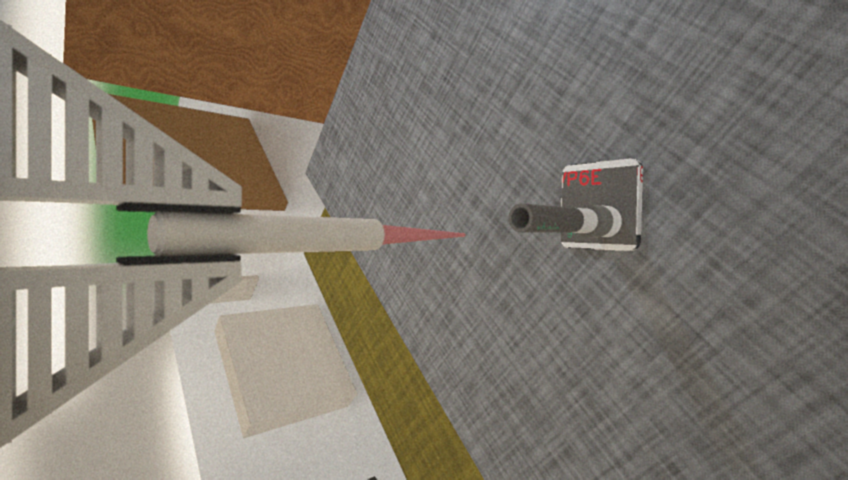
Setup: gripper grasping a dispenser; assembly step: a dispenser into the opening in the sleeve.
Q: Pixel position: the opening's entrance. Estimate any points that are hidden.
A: [520, 217]
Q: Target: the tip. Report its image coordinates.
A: [464, 234]
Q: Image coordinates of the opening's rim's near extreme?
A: [529, 217]
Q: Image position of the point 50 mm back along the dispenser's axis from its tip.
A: [371, 234]
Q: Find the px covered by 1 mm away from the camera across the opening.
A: 2.2
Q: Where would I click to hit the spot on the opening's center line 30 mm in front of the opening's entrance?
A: [464, 215]
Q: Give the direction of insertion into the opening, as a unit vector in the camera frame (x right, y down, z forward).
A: [0.74, 0.00, 0.67]
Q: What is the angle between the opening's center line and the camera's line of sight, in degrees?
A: 36°
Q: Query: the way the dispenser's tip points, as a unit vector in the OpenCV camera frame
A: [0.68, 0.00, 0.73]
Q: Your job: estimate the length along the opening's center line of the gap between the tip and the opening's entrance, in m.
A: 0.000 m
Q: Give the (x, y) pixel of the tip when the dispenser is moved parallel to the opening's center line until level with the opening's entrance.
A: [464, 234]
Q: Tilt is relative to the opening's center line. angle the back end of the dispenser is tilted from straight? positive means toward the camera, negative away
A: +5°
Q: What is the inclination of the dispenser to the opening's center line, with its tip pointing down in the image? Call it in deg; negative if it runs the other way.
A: 0
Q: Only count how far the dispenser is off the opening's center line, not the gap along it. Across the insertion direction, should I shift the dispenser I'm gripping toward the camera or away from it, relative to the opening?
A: I should shift it toward the camera.
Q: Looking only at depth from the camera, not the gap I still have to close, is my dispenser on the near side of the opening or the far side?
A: It's on the far side.
